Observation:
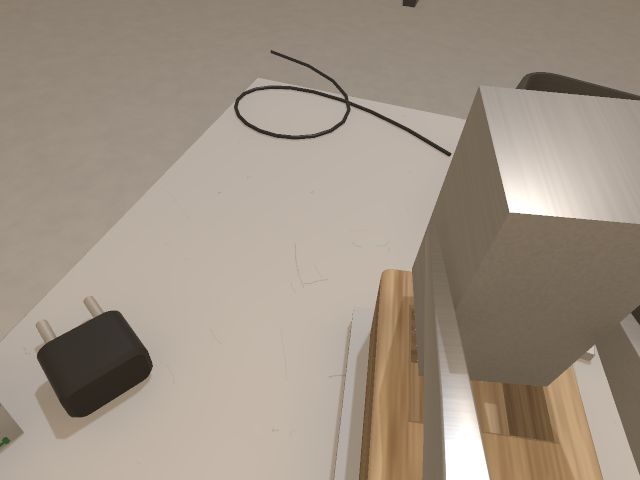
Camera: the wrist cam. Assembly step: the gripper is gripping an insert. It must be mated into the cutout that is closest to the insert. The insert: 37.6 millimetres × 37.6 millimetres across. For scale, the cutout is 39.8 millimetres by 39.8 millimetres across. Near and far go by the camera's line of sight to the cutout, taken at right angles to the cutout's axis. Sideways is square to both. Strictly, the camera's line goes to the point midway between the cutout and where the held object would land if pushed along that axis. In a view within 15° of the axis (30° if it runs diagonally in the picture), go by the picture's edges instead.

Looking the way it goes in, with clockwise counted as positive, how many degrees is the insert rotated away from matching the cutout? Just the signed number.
-4.6
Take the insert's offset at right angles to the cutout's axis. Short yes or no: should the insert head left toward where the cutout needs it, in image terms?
No
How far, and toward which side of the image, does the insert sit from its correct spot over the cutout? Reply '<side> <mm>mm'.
left 6mm
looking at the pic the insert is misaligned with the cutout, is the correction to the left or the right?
to the right
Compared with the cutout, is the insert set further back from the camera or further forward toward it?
Further back
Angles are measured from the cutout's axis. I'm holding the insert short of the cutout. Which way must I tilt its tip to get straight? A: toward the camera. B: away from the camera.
A
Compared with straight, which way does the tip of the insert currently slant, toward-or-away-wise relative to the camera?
Away from the camera
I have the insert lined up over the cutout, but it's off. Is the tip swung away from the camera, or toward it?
Away from the camera.
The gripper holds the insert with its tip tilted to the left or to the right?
The tip is tilted to the left.
